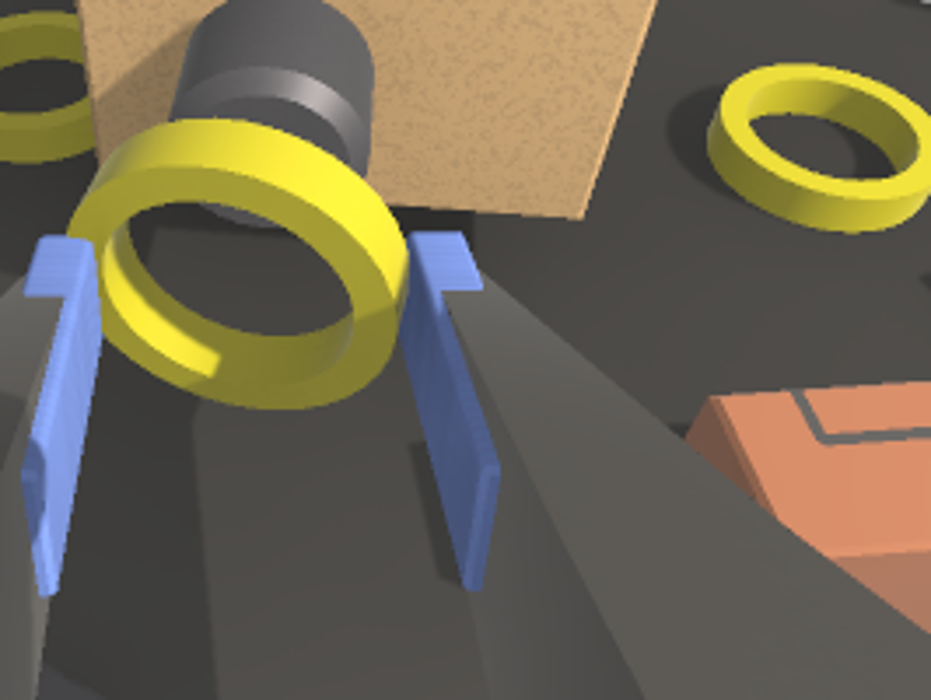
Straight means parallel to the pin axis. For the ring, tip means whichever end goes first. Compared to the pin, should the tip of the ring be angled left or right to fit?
Left.
